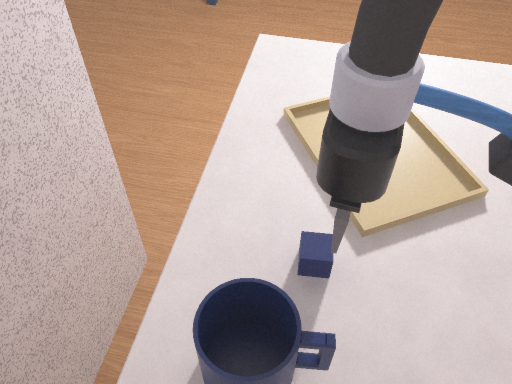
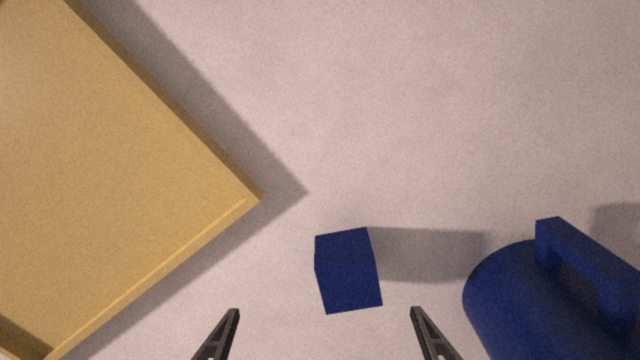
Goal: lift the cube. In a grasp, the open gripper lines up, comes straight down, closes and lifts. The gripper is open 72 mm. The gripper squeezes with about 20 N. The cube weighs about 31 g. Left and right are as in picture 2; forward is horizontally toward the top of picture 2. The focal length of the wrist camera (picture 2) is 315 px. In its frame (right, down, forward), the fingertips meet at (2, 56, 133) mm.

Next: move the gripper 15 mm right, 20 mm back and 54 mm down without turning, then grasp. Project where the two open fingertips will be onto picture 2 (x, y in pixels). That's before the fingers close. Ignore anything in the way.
(288, 269) and (407, 268)

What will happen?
It's held firmly, and lifts cleanly.

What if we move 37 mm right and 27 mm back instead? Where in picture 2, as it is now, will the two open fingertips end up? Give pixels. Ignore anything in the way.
(325, 357) and (484, 355)

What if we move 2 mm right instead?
(244, 312) and (415, 310)

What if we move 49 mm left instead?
(123, 312) and (293, 310)
